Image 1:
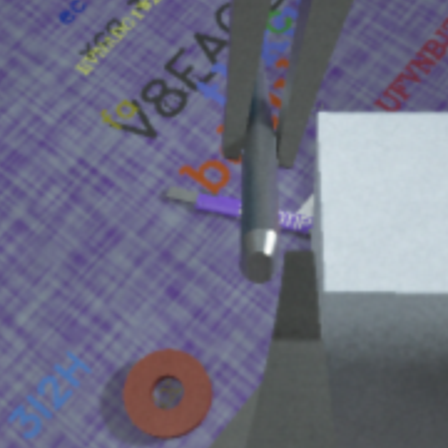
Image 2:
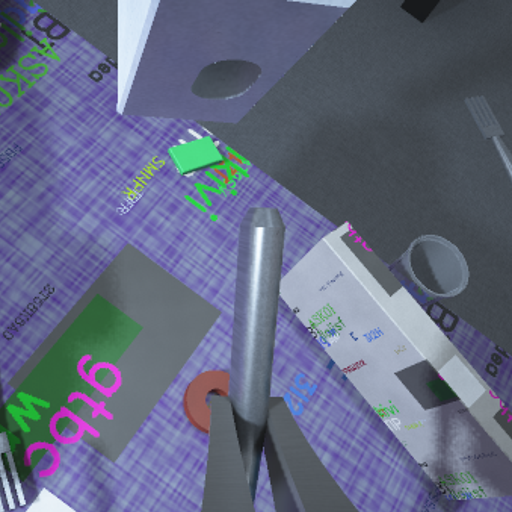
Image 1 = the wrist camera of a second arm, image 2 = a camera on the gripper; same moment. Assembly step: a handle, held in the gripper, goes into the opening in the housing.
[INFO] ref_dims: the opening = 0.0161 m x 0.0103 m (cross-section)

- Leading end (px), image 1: (259, 267)
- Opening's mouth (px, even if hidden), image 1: (365, 222)
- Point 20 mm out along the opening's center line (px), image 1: (359, 148)
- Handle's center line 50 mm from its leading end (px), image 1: (258, 152)
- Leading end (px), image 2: (263, 208)
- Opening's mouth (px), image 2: (225, 81)
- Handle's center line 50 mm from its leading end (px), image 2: (247, 406)
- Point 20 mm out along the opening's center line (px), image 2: (222, 201)
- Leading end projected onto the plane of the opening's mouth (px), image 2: (265, 141)
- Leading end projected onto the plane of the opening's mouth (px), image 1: (258, 323)

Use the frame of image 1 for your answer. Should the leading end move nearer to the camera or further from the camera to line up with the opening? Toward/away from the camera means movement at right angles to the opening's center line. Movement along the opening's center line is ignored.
Nearer

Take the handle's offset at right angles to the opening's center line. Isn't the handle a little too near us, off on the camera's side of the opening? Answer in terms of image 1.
No

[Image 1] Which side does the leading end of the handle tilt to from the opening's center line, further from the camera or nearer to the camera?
Nearer

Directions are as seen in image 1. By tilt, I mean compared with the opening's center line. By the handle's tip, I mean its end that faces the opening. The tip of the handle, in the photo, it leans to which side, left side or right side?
right

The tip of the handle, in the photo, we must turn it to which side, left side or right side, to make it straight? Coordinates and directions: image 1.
left

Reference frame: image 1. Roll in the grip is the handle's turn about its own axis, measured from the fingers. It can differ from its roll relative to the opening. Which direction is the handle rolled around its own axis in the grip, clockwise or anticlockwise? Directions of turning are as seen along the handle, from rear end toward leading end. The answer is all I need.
Clockwise

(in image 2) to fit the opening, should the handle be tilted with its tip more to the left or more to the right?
left

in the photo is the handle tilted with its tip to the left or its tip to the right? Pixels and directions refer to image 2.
right
